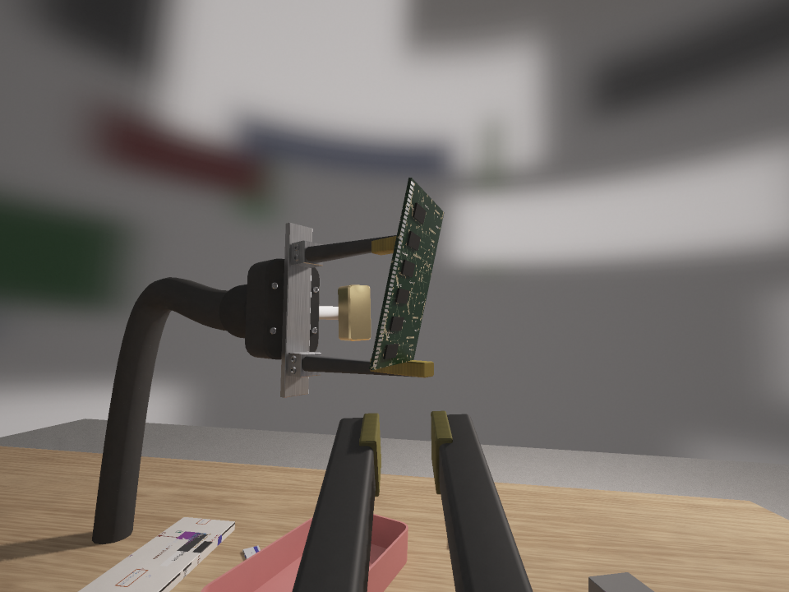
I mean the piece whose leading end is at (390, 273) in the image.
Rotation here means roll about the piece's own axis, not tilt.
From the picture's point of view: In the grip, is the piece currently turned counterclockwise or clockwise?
Clockwise
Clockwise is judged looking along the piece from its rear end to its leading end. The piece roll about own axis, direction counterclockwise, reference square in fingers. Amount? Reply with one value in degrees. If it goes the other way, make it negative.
12
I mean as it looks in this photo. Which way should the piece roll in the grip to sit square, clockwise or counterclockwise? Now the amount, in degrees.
Counterclockwise, 12°
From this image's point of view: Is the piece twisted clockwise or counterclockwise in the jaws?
Clockwise
